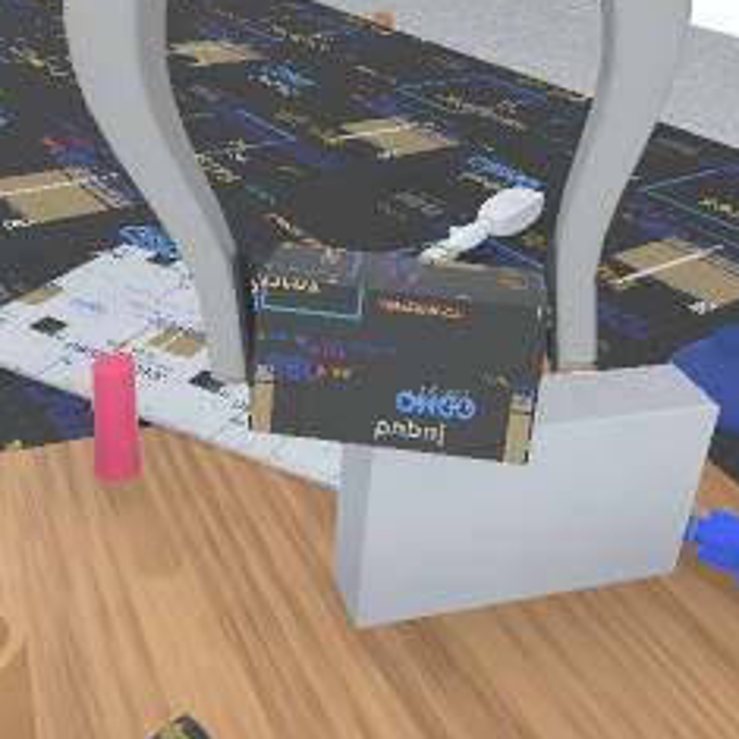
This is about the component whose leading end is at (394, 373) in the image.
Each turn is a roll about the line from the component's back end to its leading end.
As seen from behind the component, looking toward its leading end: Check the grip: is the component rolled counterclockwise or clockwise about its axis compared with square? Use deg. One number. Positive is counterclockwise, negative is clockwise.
10
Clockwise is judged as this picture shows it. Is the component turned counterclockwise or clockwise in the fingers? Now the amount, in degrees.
10° clockwise
